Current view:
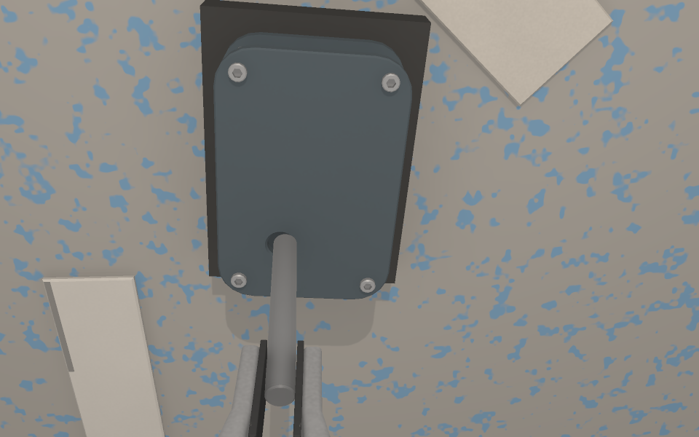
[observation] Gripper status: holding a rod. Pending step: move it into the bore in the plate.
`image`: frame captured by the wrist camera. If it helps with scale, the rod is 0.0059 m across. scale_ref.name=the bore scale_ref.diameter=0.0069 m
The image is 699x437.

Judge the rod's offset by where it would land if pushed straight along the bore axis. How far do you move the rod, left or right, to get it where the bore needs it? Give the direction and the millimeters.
1.1 mm left
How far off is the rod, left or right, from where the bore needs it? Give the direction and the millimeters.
1.1 mm right
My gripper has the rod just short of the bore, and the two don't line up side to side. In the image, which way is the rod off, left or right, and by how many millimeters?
Right, 1.1 mm
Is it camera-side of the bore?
Yes.
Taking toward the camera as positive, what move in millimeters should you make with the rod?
-1.8 mm
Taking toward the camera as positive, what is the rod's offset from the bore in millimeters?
1.8 mm
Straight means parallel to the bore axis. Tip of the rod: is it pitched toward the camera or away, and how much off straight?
Toward, 5°
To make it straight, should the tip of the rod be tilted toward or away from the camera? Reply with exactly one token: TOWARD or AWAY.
AWAY
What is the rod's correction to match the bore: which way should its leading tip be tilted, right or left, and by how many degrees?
Right, 2 degrees
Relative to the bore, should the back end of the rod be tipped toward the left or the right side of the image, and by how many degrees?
Toward the left side, 2 degrees
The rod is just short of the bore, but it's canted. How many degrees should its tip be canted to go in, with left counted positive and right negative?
-2°
